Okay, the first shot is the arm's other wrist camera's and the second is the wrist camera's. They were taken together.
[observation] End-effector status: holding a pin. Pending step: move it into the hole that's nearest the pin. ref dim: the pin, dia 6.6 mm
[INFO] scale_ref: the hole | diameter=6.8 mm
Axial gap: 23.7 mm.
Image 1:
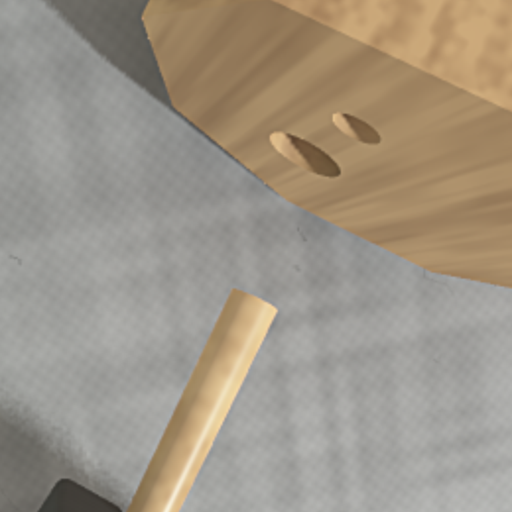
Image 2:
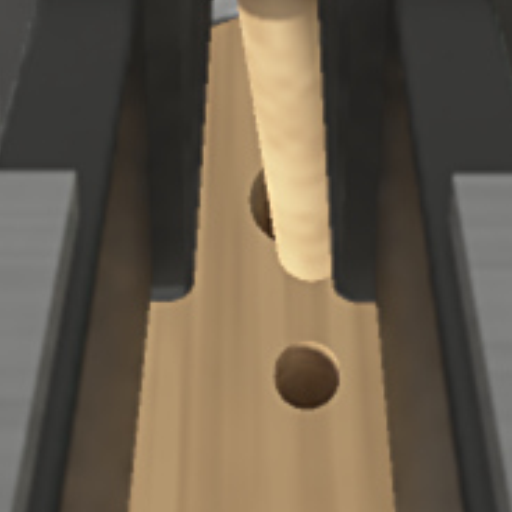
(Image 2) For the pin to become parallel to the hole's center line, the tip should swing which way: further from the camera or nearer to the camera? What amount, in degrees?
further, 2°

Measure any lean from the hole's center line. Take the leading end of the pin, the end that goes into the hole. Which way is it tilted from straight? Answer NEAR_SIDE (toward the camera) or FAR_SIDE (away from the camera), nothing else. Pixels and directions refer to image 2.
NEAR_SIDE

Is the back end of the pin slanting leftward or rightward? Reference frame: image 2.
It slants leftward.

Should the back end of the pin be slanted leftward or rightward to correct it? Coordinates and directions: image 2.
It should be slanted rightward.

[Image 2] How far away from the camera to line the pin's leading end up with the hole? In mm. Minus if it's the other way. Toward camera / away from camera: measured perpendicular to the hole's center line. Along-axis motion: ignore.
-0.3
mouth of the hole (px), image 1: (356, 129)
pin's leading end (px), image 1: (254, 299)
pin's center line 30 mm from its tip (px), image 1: (155, 506)
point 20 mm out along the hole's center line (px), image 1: (277, 277)
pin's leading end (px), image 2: (313, 246)
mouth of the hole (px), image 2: (306, 374)
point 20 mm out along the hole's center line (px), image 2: (301, 271)
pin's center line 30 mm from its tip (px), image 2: (284, 29)
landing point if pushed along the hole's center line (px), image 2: (318, 371)
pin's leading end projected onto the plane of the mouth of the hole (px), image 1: (347, 124)
